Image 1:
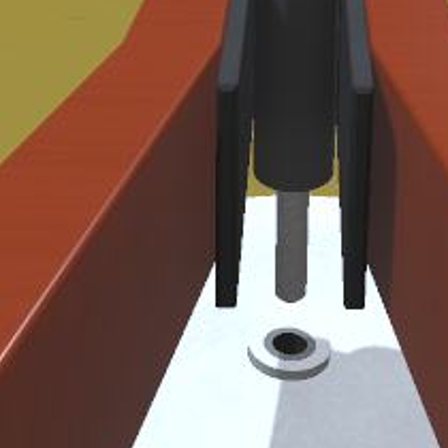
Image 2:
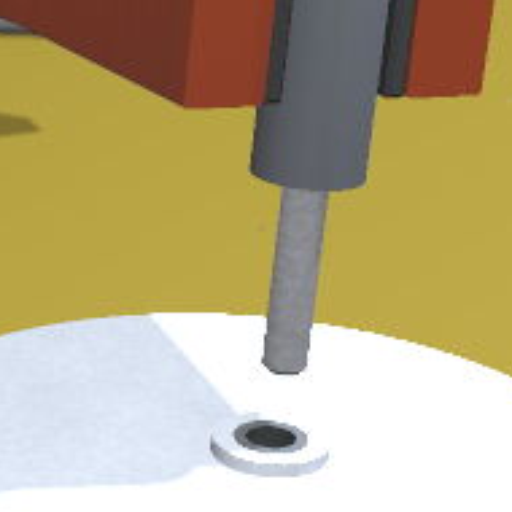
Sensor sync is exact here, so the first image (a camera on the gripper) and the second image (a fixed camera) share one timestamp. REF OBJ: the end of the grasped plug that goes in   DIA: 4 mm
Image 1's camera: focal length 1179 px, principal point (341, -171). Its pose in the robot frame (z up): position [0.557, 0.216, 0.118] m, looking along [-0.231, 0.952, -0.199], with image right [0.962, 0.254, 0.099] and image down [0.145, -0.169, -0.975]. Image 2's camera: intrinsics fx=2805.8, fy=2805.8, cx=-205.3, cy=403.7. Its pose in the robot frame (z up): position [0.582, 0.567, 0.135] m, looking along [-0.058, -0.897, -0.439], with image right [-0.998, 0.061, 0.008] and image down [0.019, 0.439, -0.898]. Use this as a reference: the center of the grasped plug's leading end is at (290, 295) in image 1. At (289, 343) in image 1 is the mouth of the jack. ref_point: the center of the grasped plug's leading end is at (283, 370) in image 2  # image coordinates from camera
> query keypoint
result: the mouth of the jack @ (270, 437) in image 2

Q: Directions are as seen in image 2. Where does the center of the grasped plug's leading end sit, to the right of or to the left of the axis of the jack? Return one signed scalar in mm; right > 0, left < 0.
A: 0.6
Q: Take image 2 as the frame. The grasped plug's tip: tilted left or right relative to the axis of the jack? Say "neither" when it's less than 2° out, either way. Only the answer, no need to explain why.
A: neither
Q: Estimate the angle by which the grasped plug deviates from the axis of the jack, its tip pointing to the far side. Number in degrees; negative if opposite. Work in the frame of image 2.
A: -5.3
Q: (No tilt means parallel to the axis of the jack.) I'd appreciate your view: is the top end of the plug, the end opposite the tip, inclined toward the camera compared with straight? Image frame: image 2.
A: No
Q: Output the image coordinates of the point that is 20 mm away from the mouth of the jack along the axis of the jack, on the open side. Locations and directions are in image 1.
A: (304, 200)
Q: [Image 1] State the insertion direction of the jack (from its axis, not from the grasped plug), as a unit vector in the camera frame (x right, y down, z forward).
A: [-0.10, 0.97, 0.20]
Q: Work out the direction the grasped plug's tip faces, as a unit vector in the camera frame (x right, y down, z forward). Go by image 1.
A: [-0.03, 0.96, 0.27]
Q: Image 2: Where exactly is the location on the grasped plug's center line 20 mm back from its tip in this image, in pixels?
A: (310, 152)
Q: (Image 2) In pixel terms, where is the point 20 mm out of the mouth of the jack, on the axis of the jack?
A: (290, 230)
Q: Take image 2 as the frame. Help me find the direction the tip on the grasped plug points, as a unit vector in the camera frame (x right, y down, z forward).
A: [-0.05, 0.93, 0.36]
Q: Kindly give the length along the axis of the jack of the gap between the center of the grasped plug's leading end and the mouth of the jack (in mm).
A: 6.6
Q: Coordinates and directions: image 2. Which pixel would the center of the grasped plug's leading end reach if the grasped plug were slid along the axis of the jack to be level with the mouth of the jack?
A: (277, 437)
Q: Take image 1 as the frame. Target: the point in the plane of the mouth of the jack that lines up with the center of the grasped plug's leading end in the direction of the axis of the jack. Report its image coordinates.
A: (285, 342)
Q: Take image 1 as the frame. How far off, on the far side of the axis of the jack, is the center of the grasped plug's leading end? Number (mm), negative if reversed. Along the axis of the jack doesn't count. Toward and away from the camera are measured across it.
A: 0.2
